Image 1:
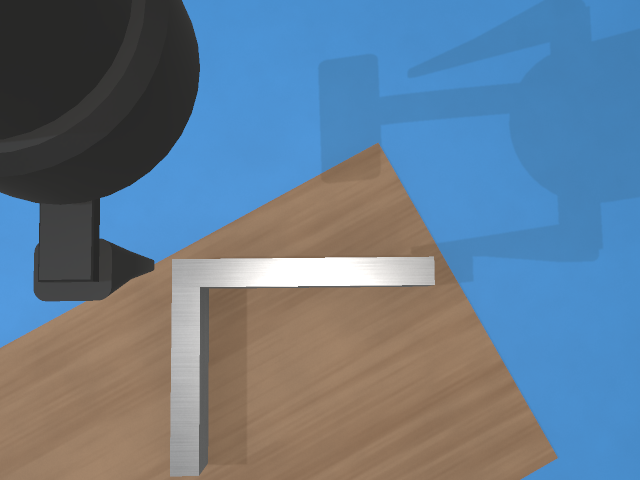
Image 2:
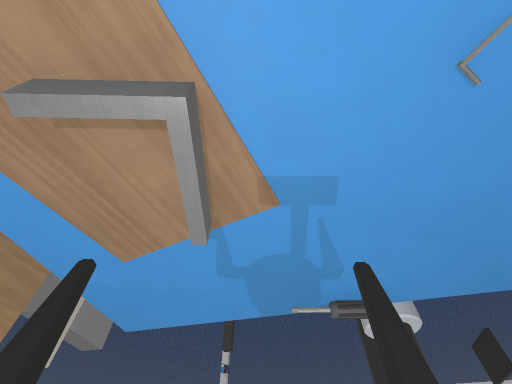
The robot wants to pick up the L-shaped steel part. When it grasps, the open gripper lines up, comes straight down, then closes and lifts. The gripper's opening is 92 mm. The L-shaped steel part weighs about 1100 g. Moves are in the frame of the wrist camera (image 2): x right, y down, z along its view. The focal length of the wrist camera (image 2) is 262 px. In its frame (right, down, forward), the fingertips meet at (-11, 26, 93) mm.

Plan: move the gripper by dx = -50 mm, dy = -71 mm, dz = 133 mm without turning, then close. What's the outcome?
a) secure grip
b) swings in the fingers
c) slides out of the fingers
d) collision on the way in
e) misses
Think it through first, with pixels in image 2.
Open fingertips: (131, 138) and (238, 140)
Their height above the table: 6 mm
Way in: clear.
The fingers overlap it by 27 mm from their tips.
Width at the pads: 16 mm
Once gripped, the pads press on it head-on.
Weight: about 1100 g
Center of mass: (158, 147), 26 mm horizontally from the middle of where it's gripped
The pads can hold that.
Answer: a
